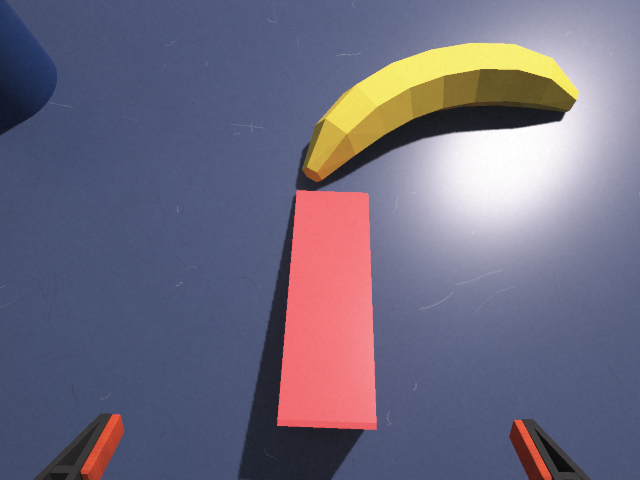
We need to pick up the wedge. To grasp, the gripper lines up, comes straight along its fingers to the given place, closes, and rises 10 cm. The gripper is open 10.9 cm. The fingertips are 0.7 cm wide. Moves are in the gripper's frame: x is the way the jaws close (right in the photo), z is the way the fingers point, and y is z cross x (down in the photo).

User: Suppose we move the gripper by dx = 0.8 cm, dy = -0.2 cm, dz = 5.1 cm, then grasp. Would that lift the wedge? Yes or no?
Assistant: Yes
